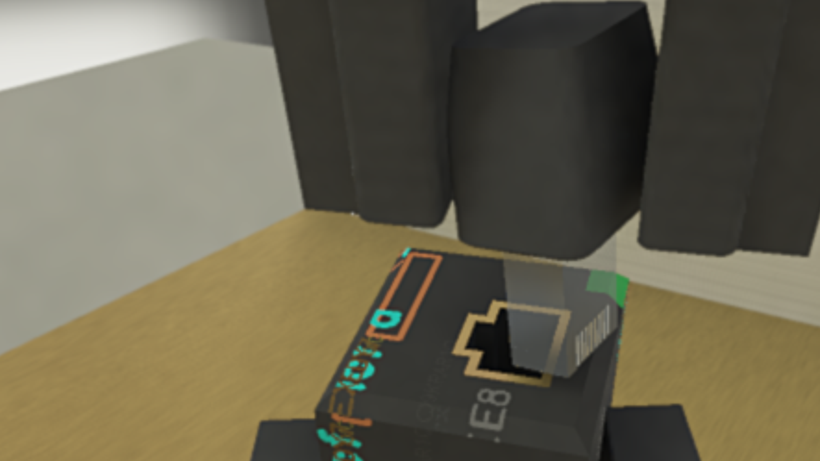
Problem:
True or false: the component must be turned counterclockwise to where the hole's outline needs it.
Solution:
True
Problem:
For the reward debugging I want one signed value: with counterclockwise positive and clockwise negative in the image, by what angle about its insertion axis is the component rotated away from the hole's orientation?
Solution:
-18°
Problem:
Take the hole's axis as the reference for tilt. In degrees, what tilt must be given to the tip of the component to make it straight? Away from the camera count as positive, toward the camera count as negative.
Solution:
+7°
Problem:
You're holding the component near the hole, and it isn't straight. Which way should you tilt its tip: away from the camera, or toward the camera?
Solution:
away
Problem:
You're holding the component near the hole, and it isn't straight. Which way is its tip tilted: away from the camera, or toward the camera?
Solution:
toward
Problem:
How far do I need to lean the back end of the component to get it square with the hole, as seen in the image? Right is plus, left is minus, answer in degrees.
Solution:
7°
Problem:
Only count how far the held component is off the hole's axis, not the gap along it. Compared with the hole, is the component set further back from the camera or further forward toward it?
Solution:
Further forward
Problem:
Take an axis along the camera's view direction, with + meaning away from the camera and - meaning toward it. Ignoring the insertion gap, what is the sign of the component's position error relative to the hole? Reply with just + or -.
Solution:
-
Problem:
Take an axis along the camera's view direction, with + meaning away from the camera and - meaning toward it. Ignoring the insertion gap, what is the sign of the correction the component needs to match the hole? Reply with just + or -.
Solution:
+
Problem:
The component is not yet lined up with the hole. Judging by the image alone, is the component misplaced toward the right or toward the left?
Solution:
Toward the right
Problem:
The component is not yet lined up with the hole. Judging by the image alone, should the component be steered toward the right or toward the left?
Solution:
Toward the left
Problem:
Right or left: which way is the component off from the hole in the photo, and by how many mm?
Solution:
Right, 5 mm
